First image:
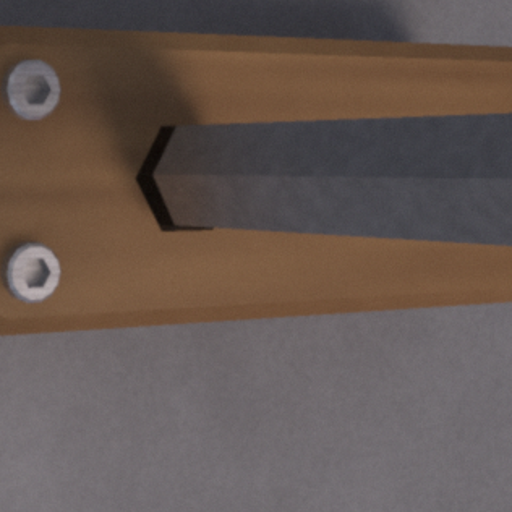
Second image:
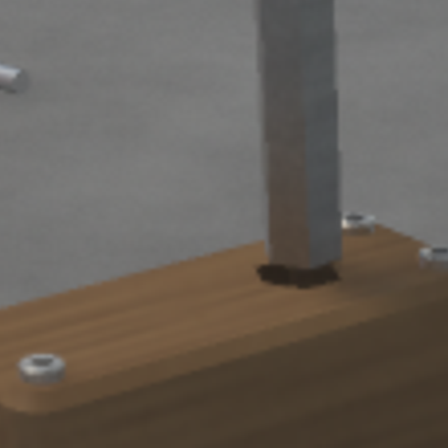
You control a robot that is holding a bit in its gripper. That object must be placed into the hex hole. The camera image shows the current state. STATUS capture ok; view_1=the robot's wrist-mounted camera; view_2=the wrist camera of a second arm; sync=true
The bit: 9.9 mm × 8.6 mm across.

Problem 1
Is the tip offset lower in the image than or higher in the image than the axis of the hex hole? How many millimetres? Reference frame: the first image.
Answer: 0 mm
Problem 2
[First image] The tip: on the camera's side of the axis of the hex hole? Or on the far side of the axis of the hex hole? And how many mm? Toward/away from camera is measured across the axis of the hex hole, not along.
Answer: 1 mm to the camera's side
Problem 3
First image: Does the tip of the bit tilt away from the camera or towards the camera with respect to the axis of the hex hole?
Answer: towards
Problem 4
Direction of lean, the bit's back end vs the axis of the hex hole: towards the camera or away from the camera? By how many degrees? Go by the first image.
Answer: 5 degrees away
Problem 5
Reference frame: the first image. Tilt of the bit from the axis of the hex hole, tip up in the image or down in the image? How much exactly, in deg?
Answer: 1 degree down
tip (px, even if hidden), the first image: (194, 176)
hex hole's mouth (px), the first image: (187, 178)
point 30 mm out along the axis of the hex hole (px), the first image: (429, 188)
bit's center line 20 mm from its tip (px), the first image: (364, 178)
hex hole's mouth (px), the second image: (297, 273)
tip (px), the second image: (303, 256)
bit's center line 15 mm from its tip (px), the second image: (299, 137)
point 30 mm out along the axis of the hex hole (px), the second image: (304, 27)
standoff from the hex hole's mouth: 2 mm
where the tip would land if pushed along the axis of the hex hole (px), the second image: (303, 273)
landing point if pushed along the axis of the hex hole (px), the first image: (181, 175)
